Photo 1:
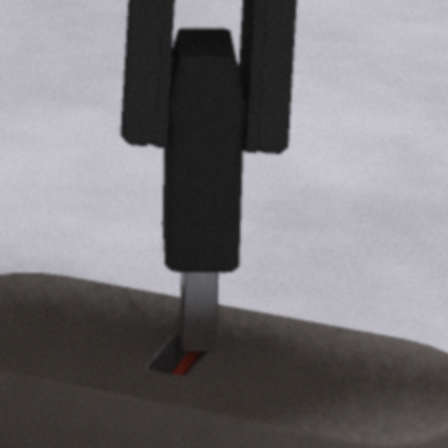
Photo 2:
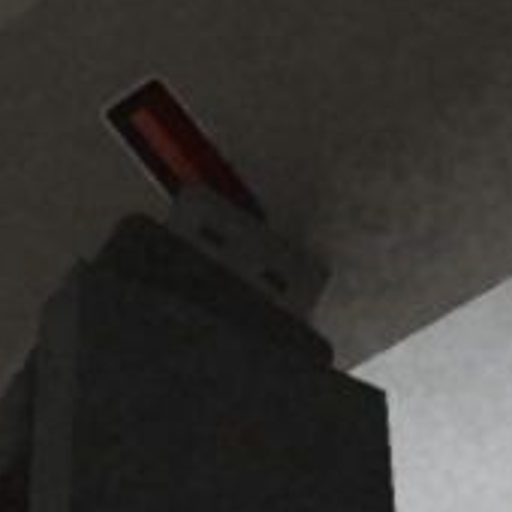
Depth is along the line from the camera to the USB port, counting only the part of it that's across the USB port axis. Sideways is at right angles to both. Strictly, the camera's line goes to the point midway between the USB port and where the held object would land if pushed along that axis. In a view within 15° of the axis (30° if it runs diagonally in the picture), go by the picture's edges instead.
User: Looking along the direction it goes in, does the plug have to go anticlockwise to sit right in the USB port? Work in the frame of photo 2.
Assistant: No
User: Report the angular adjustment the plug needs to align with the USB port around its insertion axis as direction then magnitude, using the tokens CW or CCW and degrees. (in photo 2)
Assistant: CW 19
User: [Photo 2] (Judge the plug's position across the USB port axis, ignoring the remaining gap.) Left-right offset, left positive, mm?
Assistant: -6.4 mm
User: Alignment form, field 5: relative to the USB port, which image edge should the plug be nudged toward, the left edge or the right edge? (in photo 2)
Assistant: Left edge
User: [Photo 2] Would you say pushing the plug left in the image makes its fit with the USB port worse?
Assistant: No
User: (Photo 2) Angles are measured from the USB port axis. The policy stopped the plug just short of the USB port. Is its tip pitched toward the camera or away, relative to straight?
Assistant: Its tip is pitched away from the camera.
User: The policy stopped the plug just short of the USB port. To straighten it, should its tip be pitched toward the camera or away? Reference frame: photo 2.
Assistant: Its tip should be pitched toward the camera.
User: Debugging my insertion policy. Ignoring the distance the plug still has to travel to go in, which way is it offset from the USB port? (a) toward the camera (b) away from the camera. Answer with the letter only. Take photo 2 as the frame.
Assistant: b
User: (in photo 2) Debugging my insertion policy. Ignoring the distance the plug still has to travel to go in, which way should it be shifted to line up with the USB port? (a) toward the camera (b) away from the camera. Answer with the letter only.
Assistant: a
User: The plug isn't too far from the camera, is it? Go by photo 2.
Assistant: Yes, it is.
